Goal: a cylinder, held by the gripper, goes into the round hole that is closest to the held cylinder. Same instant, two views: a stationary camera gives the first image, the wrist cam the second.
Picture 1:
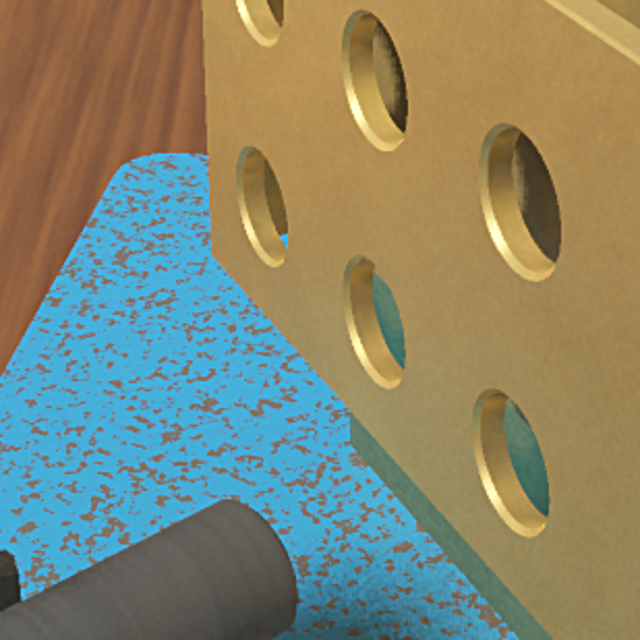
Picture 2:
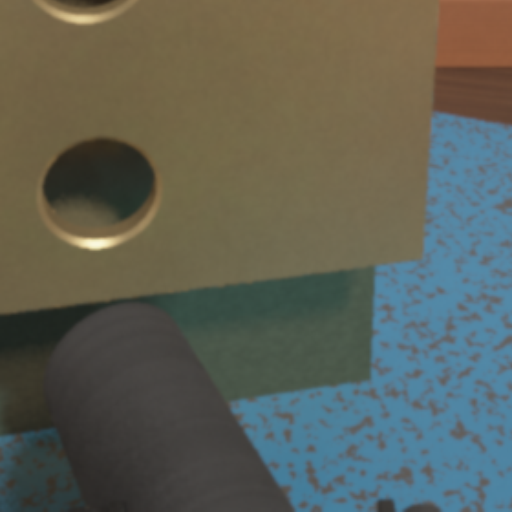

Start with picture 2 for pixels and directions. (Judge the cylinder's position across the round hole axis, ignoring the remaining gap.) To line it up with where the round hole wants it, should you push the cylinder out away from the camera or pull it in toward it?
Pull in
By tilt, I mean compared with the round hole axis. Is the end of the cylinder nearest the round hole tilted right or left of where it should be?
left
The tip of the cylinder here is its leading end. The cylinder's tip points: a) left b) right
a
